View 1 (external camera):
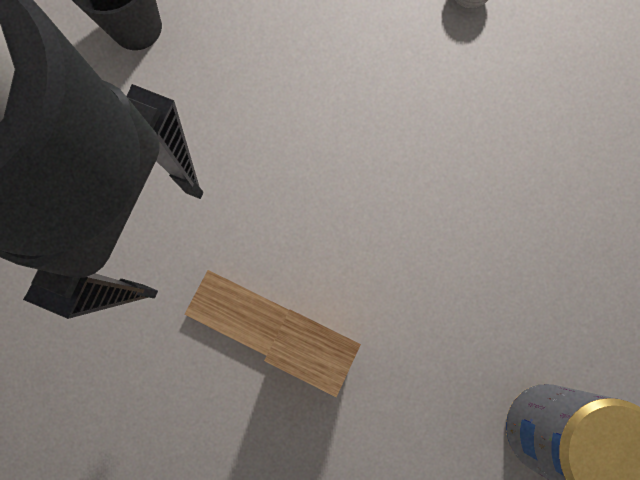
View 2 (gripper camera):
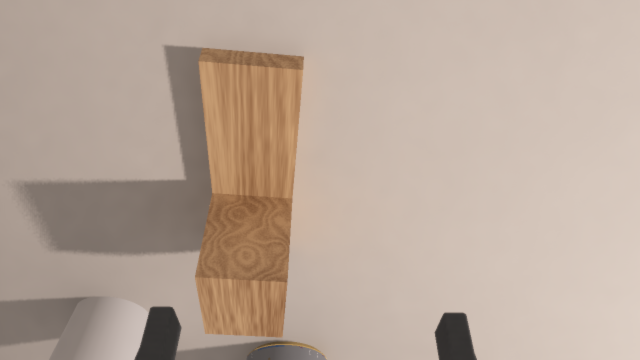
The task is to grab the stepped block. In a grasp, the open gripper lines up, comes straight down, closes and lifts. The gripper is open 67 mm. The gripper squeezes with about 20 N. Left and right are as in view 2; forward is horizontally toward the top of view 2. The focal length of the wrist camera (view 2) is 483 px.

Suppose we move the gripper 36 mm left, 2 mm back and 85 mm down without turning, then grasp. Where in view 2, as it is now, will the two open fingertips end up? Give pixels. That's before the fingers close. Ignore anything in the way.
(131, 109) and (308, 113)

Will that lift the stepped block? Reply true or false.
false
